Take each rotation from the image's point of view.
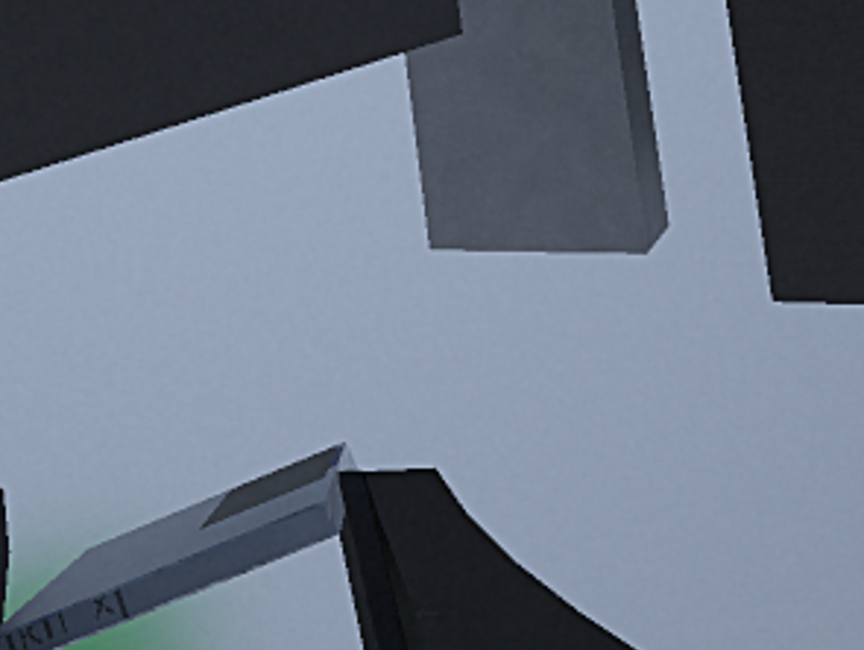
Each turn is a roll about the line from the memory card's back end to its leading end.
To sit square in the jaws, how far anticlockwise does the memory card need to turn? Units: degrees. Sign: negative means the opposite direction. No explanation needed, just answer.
-19
